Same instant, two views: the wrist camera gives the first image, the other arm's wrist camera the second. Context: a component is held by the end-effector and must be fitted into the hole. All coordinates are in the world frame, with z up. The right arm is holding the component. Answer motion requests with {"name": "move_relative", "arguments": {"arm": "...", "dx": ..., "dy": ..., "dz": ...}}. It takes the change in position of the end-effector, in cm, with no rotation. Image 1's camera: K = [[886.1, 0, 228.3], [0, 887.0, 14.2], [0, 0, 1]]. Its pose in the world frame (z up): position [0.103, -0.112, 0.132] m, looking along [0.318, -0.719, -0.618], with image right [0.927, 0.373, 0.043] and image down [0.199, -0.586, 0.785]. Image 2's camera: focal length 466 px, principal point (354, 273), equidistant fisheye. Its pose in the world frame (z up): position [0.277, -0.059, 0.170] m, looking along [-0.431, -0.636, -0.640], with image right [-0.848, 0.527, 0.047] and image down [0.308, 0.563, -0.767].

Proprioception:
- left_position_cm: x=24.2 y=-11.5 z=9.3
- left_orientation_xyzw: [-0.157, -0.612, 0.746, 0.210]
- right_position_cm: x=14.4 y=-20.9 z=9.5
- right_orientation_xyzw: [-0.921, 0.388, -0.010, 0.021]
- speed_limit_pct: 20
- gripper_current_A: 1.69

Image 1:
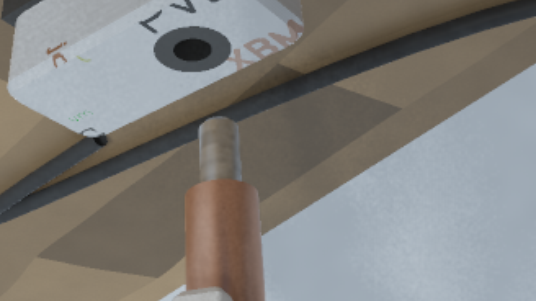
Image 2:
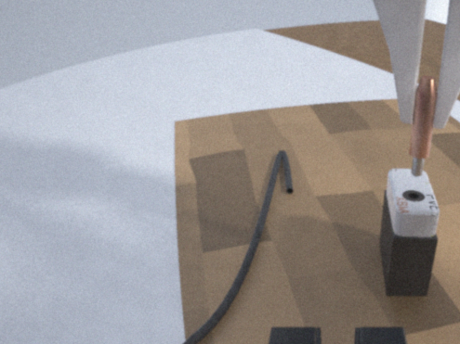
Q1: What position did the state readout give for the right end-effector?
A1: x=14.4 y=-20.9 z=9.5
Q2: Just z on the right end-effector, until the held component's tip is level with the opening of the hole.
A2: {"name": "move_relative", "arguments": {"arm": "right", "dx": 0.0, "dy": 0.0, "dz": -1.4}}
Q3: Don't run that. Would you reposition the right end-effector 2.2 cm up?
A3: {"name": "move_relative", "arguments": {"arm": "right", "dx": 0.0, "dy": 0.0, "dz": 2.2}}
